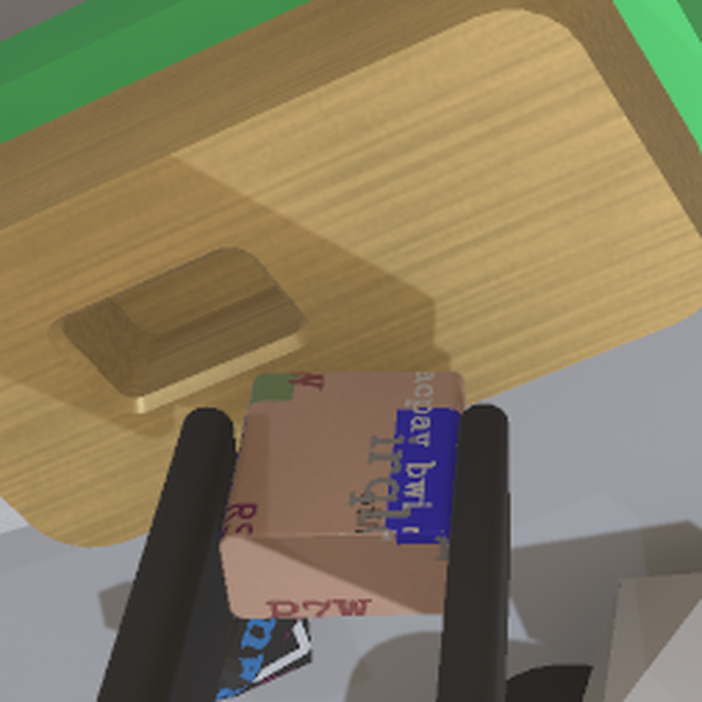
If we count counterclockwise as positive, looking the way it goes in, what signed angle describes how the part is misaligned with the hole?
-28°

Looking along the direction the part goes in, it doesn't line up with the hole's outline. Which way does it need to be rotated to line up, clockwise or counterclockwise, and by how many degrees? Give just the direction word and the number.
counterclockwise 28

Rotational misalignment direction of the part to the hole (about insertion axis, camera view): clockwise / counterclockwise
clockwise

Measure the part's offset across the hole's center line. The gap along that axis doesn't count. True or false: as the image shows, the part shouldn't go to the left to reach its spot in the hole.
False

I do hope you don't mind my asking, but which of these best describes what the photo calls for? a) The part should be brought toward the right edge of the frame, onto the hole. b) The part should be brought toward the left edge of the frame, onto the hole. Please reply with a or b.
b

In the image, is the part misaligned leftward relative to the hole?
No

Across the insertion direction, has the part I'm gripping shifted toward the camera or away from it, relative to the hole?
It has shifted away from the camera.

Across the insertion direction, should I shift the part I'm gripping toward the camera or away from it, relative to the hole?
I should shift it toward the camera.

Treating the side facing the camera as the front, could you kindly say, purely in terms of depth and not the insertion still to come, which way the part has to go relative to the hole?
Toward the front
